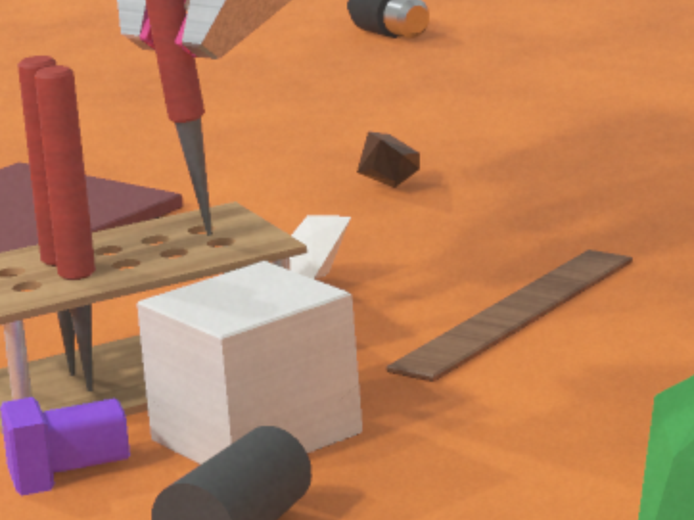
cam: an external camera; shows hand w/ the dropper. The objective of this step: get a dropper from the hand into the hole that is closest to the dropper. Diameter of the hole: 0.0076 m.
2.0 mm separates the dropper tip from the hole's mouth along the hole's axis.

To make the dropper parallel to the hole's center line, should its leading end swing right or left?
left
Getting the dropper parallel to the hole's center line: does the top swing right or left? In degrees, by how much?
right, 5°
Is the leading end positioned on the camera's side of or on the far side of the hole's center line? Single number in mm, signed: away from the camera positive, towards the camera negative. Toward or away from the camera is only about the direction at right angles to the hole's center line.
1.3
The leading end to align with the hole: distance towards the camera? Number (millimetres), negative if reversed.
1.3
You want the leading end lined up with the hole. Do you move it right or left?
right
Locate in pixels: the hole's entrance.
[220, 242]
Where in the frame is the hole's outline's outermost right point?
[235, 241]
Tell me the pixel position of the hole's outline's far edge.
[220, 238]
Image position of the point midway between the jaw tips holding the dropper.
[169, 48]
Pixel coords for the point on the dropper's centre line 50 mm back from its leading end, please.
[174, 52]
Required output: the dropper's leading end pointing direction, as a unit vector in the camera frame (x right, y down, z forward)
[0.16, 0.96, 0.24]
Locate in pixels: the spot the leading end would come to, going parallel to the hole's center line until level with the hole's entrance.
[210, 242]
